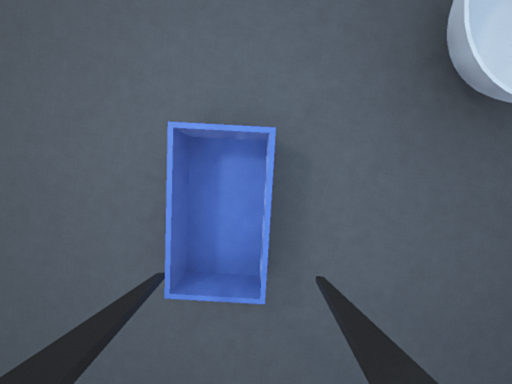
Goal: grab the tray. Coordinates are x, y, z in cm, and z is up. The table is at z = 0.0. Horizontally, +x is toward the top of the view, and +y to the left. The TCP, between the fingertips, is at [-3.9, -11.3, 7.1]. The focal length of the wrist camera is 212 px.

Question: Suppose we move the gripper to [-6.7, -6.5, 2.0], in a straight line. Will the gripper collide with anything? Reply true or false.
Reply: true
